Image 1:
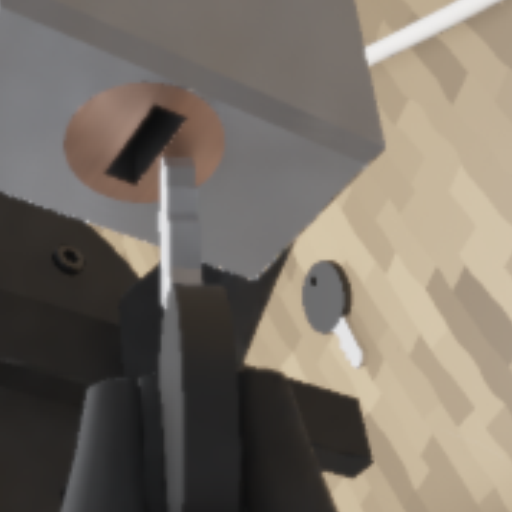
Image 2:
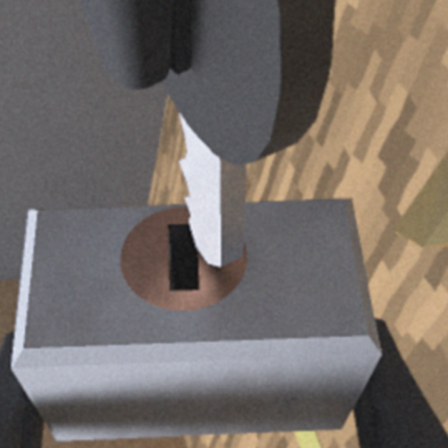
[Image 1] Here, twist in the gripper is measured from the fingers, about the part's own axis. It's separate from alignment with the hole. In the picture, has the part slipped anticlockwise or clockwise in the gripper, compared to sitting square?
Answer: clockwise
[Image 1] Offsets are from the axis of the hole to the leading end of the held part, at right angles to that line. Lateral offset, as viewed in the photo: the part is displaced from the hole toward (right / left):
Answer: Right
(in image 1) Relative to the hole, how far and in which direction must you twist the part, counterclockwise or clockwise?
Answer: Twist it 26.5° clockwise.
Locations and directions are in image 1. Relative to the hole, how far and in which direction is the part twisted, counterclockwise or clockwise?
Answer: It's twisted 26.5° counterclockwise.
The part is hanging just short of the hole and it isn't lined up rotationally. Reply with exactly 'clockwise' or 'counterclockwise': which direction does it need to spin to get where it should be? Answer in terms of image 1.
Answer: clockwise
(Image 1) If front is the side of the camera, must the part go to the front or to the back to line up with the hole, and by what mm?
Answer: To the front, 1.9 mm.
